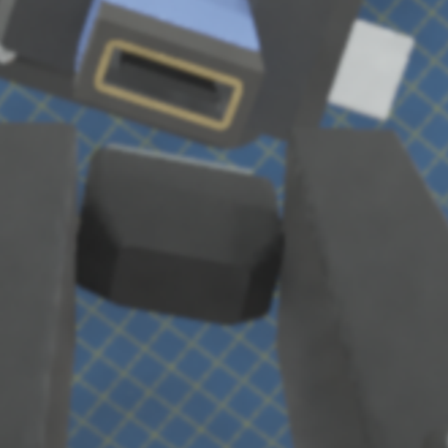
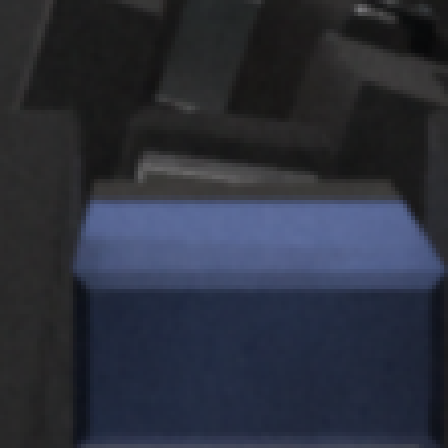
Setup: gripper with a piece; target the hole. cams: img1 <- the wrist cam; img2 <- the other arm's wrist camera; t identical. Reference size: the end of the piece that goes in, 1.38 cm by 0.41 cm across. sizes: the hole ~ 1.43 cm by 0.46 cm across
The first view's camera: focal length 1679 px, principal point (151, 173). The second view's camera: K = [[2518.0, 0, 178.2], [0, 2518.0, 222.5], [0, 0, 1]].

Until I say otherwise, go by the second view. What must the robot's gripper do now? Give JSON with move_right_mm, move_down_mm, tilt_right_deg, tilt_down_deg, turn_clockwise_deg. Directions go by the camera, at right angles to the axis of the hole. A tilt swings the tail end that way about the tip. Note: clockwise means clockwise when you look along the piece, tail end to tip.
{"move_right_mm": 0.5, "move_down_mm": -0.7, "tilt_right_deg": -1, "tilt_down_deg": 1, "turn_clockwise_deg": 8}
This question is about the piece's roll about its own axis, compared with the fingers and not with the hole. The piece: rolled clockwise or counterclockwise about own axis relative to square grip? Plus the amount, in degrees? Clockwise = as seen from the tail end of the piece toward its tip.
10° clockwise
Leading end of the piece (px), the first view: (175, 176)
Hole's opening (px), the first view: (168, 84)
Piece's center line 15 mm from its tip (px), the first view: (177, 231)
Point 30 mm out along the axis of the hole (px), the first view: (173, 176)
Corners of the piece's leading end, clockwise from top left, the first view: (107, 142), (251, 169), (242, 209), (99, 183)
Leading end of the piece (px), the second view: (226, 204)
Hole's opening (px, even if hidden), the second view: (242, 251)
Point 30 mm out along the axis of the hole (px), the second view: (232, 190)
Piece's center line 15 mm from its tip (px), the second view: (225, 175)
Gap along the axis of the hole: 27.5 mm
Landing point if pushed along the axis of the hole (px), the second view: (234, 262)
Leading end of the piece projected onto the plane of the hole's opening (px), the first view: (170, 92)
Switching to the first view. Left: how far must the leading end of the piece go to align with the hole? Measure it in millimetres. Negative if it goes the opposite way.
0.2
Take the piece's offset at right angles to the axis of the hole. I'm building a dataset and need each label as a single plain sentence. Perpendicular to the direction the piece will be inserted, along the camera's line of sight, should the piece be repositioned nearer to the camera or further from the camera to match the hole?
It should be repositioned nearer to the camera.
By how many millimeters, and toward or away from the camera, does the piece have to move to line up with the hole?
0.8 mm toward the camera.
